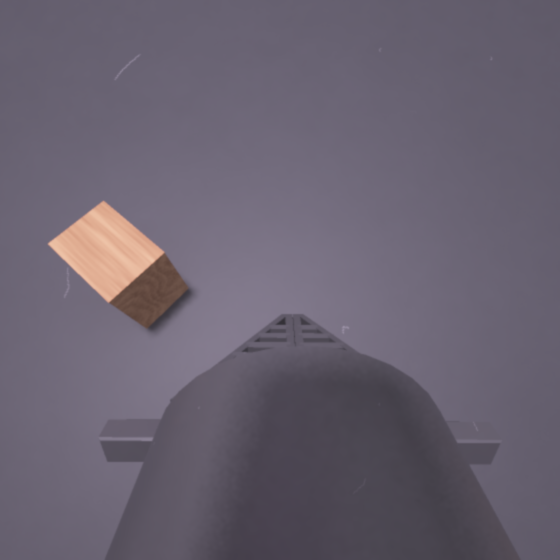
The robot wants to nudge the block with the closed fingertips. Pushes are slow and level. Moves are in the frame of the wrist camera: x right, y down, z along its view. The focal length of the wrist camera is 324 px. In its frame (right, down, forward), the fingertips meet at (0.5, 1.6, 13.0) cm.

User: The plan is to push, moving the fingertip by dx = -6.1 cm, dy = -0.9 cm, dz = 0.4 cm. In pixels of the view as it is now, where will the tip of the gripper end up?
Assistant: (143, 297)

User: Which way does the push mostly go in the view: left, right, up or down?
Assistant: left

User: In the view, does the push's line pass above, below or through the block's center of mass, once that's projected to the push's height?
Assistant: Below it

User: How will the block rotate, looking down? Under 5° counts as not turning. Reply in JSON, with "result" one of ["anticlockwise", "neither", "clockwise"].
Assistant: {"result": "clockwise"}
